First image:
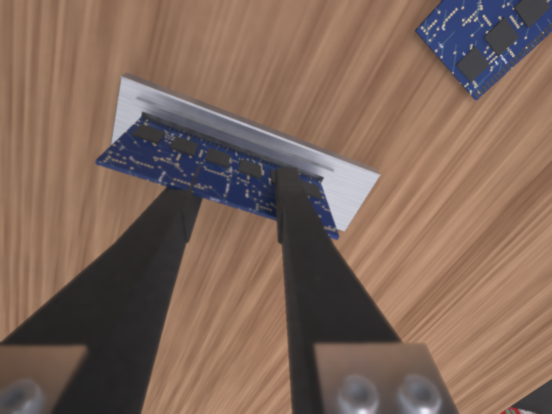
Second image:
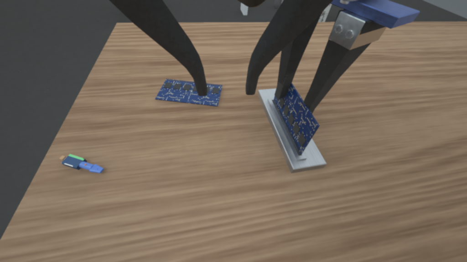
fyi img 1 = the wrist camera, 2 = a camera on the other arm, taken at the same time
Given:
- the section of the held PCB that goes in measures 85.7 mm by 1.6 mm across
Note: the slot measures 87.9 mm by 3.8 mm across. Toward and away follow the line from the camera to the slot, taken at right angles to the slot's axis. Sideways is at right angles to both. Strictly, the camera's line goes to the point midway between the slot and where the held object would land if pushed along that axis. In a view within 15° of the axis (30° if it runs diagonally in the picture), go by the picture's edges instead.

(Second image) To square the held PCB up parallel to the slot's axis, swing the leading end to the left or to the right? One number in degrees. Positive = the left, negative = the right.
0.2
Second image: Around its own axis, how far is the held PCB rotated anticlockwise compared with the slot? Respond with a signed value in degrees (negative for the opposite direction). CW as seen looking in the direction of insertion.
0.0
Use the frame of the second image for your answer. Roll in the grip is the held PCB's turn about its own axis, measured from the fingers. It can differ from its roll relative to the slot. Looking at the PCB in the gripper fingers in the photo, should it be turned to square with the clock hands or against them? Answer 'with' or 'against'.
against
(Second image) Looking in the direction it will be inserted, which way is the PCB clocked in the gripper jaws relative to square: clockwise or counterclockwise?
Clockwise
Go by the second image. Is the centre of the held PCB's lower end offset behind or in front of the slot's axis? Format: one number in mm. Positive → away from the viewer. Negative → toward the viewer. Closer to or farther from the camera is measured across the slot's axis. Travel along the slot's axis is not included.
-0.1
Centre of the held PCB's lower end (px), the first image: x=236, y=151
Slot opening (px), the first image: x=237, y=150
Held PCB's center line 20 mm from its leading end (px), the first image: x=233, y=170
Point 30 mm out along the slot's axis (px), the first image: x=233, y=179
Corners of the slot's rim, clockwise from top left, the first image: x=142, y=111, x=324, y=177, x=320, y=183, x=140, y=119
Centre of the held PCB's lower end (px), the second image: x=285, y=123
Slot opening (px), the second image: x=285, y=124
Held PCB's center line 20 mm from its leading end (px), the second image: x=290, y=112
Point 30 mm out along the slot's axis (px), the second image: x=292, y=106
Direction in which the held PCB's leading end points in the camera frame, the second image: [-0.06, 0.65, 0.76]
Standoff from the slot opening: 1.1 mm
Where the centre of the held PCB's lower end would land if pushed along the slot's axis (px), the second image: x=285, y=124
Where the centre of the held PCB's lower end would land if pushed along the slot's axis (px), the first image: x=236, y=150
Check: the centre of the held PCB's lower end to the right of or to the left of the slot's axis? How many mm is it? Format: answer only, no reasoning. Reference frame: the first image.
Left, 0.6 mm
